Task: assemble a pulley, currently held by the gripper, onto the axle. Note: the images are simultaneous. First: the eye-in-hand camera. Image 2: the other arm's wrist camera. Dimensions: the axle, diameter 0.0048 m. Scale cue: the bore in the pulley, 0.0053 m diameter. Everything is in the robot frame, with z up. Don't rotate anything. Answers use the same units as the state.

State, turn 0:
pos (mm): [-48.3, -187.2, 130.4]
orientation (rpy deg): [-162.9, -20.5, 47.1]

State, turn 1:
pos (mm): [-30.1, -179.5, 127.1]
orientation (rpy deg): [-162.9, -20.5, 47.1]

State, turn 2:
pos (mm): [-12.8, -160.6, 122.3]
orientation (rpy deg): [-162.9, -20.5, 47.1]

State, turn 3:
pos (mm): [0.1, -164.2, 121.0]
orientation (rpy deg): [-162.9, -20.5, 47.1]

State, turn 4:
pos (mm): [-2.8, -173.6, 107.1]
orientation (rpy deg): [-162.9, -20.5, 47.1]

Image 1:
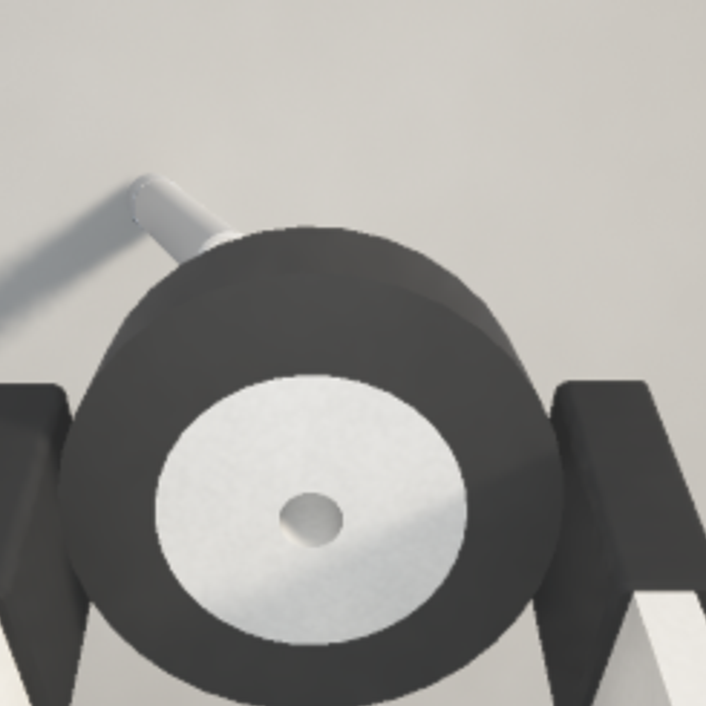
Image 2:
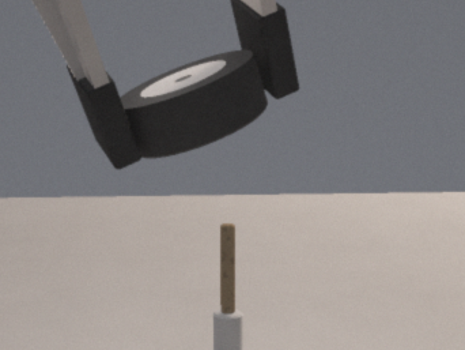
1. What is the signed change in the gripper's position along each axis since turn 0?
[45.5, 13.6, -23.3]
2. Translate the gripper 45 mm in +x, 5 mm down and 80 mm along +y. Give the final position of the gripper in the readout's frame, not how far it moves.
[42.2, -93.6, 102.1]
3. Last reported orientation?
[-162.9, -20.5, 47.1]
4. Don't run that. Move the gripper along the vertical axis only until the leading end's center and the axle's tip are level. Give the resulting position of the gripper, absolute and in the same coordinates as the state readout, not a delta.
[-2.8, -173.6, 78.7]
